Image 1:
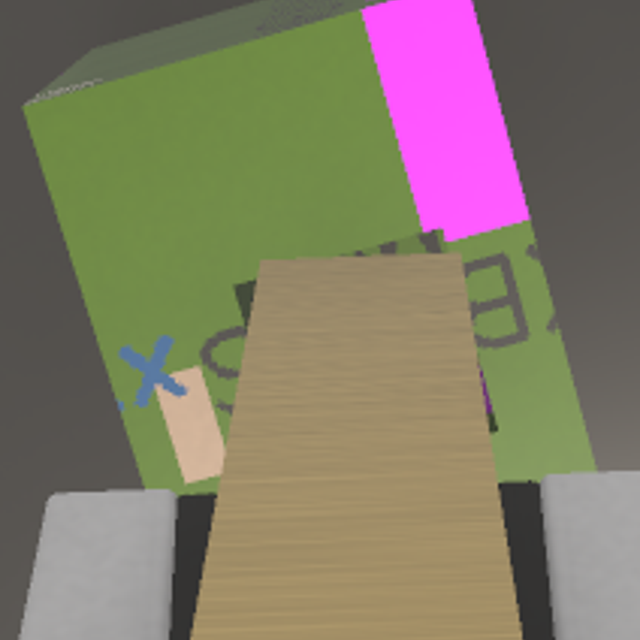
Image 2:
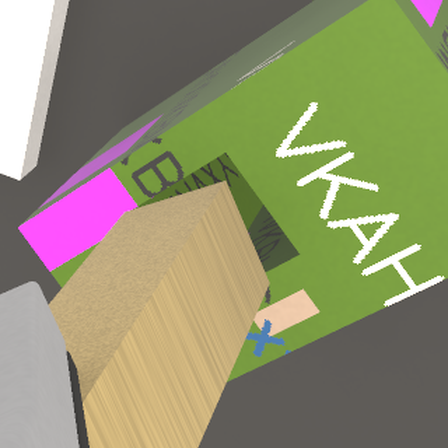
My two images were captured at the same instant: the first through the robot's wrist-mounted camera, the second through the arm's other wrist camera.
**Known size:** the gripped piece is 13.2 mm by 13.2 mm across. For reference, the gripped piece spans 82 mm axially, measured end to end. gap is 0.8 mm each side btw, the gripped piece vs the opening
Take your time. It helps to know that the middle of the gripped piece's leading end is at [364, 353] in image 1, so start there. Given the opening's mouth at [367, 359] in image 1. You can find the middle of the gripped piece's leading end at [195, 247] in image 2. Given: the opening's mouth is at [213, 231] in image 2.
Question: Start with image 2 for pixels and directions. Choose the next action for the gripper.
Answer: Tilt the gripped piece's rear end 2 degrees left, pivoting on its tip. Twist it 14 degrees counterclockwise, as seen from its rear end. Shift the gripped piece 1 mm right and 1 mm up in the image. Then guide it straight in.
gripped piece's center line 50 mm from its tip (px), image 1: [363, 623]
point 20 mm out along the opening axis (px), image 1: [363, 430]
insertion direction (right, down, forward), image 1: [0.00, -0.29, 0.96]
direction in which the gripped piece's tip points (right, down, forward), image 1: [-0.01, -0.33, 0.94]
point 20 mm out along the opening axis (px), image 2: [161, 308]
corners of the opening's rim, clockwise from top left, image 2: [131, 210], [225, 152], [300, 254], [201, 306]
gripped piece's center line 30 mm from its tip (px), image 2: [118, 373]
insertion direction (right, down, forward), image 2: [0.42, -0.32, 0.85]
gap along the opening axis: 4 mm
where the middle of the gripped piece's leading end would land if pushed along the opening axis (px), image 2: [204, 234]
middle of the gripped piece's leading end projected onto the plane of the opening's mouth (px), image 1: [365, 341]
